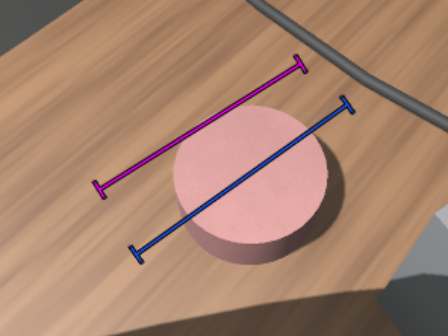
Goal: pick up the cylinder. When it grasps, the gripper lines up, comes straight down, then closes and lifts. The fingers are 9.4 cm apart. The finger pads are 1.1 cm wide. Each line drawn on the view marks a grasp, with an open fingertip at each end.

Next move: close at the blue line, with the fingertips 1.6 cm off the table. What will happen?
It's held firmly, and lifts cleanly.
